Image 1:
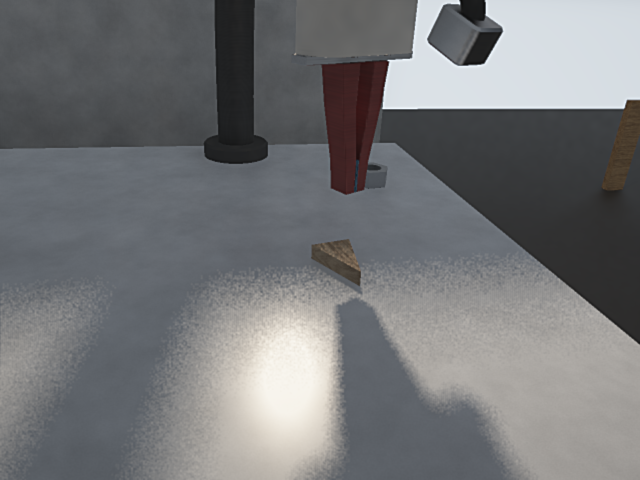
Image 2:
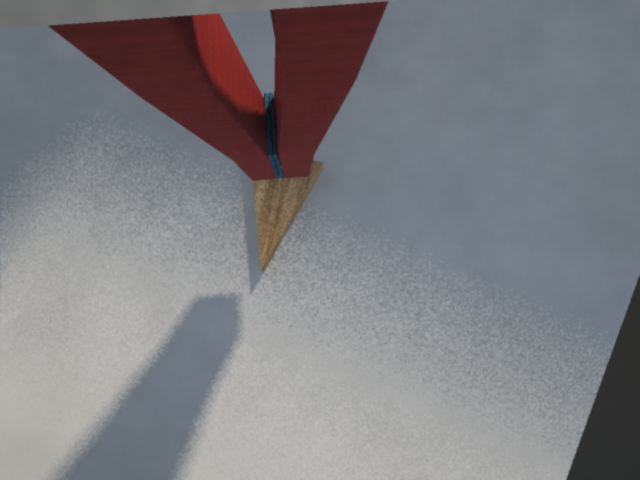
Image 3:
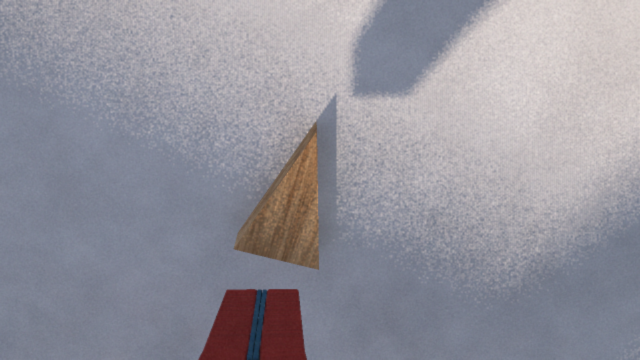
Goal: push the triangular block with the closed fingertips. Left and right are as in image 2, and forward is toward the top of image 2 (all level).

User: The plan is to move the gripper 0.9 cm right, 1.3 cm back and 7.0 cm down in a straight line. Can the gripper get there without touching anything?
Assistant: No
